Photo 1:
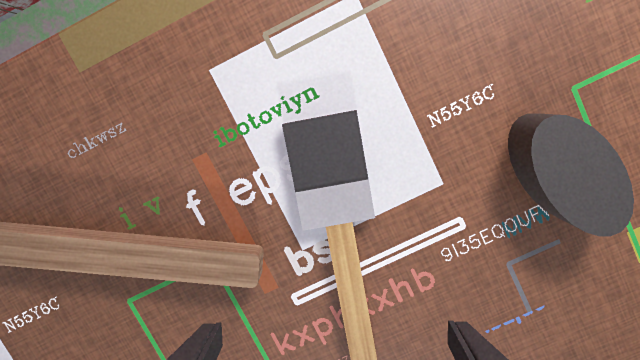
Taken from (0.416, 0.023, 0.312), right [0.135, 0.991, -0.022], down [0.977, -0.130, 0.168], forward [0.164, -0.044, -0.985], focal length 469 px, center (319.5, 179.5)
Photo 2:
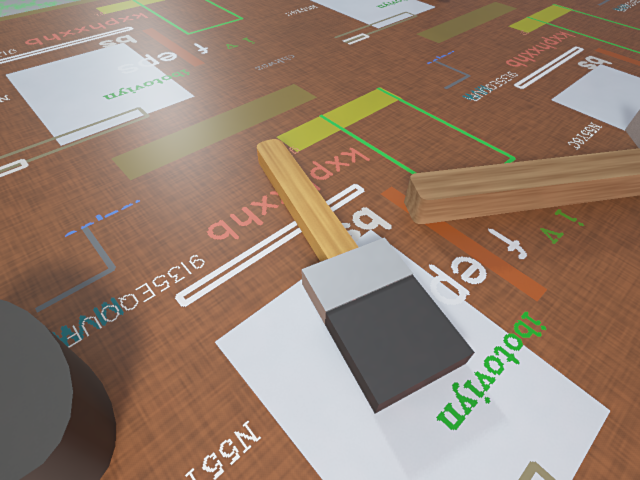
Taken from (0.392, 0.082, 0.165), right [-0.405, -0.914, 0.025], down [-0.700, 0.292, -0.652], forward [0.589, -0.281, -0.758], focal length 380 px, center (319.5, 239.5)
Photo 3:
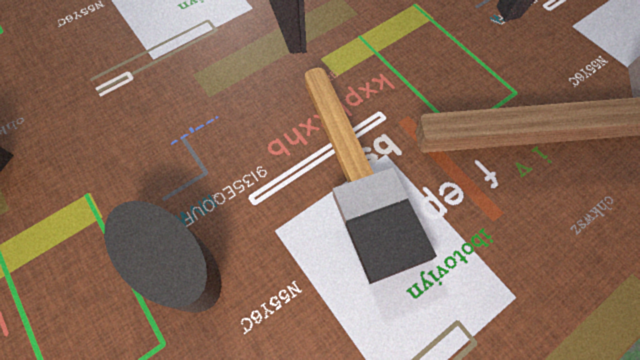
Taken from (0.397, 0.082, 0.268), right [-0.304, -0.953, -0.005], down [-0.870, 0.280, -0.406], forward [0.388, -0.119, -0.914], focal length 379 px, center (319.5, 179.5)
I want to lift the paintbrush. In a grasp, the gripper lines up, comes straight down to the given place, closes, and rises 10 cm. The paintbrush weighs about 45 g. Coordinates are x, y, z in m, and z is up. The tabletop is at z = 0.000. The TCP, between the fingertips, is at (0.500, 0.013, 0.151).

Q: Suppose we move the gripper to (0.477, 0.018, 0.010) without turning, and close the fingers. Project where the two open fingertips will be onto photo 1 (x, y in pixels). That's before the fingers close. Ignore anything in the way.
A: (272, 194) and (398, 192)

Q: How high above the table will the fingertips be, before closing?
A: 0.010 m

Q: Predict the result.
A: It's held firmly, and lifts cleanly.
